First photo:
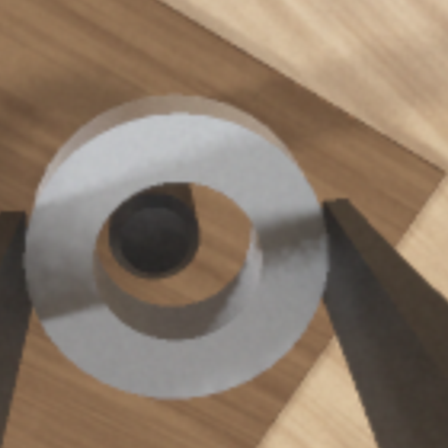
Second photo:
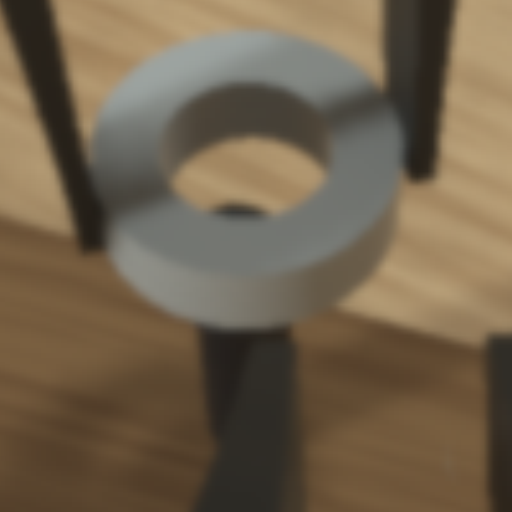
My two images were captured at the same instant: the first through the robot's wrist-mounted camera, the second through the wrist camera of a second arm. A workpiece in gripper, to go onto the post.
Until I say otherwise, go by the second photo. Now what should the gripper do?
It's lined up and straight, so guide it straight on.
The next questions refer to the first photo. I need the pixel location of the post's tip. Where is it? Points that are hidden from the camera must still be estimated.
(154, 240)
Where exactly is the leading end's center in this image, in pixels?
(173, 233)
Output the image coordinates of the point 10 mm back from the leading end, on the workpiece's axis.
(177, 258)
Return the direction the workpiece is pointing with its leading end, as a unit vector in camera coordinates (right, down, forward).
[-0.06, -0.34, 0.94]
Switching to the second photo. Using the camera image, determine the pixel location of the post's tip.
(236, 235)
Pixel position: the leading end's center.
(250, 204)
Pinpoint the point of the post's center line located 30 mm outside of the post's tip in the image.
(223, 84)
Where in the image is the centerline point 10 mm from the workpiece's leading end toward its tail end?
(247, 156)
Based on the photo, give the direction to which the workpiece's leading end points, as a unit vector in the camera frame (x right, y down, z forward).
[-0.03, 0.52, 0.85]
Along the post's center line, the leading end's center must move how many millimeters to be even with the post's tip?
3 mm
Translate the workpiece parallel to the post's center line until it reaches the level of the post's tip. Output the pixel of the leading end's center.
(251, 219)
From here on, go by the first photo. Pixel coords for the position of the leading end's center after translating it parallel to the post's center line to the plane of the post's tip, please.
(172, 226)
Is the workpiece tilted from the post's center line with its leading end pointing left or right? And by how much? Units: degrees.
0°
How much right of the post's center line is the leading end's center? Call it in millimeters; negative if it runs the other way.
3
